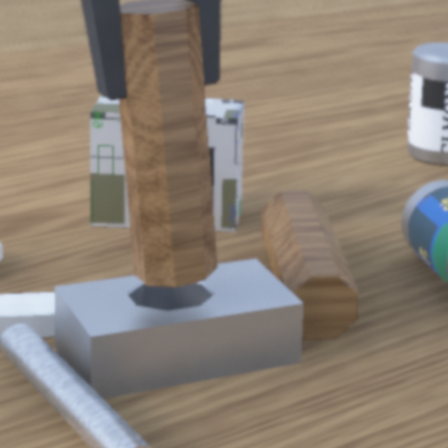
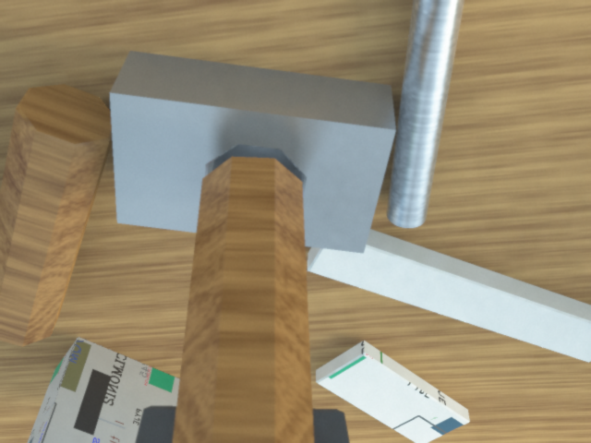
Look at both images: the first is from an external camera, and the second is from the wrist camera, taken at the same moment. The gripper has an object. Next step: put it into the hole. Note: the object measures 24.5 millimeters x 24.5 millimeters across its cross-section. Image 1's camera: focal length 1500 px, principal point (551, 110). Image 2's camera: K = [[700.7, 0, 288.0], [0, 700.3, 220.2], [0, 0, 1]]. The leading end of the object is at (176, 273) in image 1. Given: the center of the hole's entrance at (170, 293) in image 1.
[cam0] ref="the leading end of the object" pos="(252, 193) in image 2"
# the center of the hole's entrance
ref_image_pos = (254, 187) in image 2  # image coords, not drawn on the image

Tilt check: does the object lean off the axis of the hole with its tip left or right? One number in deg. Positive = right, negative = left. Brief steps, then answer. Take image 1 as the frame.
Tip at (176, 273)
50 mm back along its center line: (164, 127)
If it were straight, that would be at (178, 127)
The difference has a component of 14.1 px left
At about 3.24 px/mm, that's 14.1 / 3.24 = 4.4 mm
Its back end leans asin(4.4 / 50) = 5° that way, so its tip points right
Answer: +5
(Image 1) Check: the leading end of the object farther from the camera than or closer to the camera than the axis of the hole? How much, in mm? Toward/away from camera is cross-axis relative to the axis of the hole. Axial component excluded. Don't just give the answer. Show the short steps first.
Image 1: tip at (176, 273), hole at (170, 293)
Image 2: tip at (252, 193), hole at (254, 187)
Let g be the gap along the axis, d the offset away from image 1's camera, and s the offset to the right in image 1
s ≈ 1.8 mm
In image 1 it looks 6.5 mm out along the axis: 0.92 g + 0.39 d = 6.5
In image 2 it looks 1.8 mm out along the axis: 0.62 g + 0.75 d - 0.23 s = 1.8
Solving: g = 9.0 mm, d = -4.4 mm
Answer: 4.4 mm closer
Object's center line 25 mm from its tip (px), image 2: (249, 267)
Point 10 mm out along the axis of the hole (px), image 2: (250, 211)
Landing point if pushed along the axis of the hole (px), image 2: (255, 172)
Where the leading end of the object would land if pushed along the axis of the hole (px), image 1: (176, 298)
